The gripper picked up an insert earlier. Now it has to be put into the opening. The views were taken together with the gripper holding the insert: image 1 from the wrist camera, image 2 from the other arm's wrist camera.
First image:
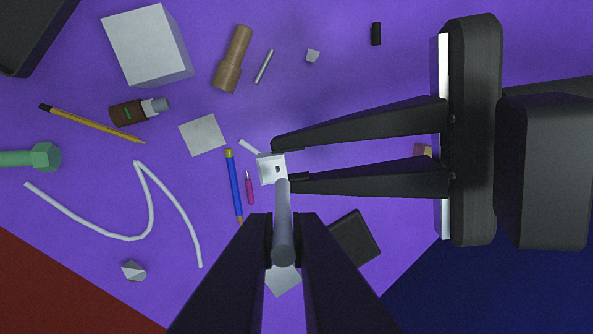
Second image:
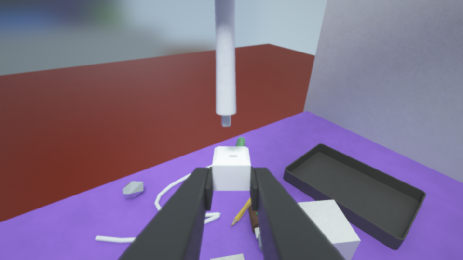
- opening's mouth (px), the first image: (277, 168)
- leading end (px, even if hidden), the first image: (282, 181)
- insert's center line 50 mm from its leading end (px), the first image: (282, 221)
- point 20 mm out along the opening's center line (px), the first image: (277, 179)
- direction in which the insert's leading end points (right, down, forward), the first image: [-0.05, -0.28, 0.96]
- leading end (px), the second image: (226, 125)
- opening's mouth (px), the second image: (233, 156)
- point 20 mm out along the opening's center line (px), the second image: (233, 116)
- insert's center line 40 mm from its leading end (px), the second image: (225, 26)
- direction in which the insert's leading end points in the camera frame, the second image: [0.00, 0.92, 0.38]
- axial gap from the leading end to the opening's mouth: 16.6 mm
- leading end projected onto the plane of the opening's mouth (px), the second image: (226, 158)
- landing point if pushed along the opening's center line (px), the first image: (282, 172)
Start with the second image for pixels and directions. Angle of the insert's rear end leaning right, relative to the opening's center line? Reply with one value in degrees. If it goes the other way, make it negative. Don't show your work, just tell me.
-0.1
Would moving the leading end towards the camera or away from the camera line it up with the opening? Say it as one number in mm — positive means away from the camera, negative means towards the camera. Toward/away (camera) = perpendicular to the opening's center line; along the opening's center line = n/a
2.6
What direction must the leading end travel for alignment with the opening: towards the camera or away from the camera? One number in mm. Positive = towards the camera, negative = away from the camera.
-2.6
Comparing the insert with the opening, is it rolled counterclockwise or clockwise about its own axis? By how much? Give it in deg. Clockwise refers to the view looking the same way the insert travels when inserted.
Can't tell exactly from this view: probably between 8.0° clockwise and 28.0° counterclockwise. I'd look again from closer, or from another side.
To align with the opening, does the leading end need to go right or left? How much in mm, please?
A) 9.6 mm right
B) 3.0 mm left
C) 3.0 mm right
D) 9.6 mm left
C
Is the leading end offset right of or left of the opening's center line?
left
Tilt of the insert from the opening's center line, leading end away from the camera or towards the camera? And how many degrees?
away, 0.4°
